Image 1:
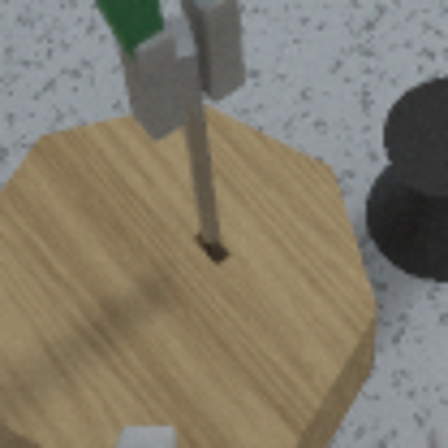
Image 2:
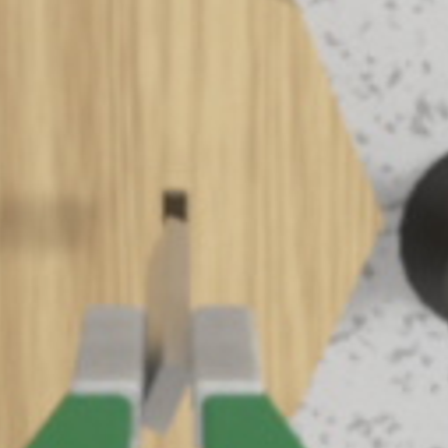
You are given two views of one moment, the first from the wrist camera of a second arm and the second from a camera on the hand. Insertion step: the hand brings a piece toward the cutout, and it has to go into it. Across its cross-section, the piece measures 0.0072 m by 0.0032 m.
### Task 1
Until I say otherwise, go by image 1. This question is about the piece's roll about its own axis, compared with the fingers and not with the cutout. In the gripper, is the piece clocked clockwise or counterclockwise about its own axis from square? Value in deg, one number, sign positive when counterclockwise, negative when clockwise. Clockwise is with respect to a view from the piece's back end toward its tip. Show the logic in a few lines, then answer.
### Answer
Across its tip, its midline runs from (200,227) to (217,223)
Square in the fingers, that would run from (201,230) to (215,220)
So it's rolled about 23° clockwise
=> -23
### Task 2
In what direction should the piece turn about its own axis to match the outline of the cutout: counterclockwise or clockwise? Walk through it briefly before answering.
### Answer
Across its tip, its midline runs from (200,227) to (217,223)
Matched to the cutout, that would run from (201,230) to (215,220)
So it's rolled about 23° clockwise
=> counterclockwise
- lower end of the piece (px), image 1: (208,225)
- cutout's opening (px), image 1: (212,246)
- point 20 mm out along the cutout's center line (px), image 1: (204,195)
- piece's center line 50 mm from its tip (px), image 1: (186,72)
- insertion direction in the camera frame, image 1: [0.00, 0.39, 0.92]
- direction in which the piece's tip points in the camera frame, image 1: [0.00, 0.39, 0.92]
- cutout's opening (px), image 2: (174,215)
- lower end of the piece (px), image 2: (168,244)
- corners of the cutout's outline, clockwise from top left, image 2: (161,189), (187,189), (187,242), (161,242)
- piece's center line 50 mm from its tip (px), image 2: (165,368)
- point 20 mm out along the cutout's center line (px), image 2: (174,253)
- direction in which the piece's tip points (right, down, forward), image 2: [0.00, -0.25, 0.97]
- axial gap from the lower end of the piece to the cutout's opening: 11.1 mm
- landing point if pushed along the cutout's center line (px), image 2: (169,223)
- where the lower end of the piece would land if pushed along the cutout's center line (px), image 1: (212,252)
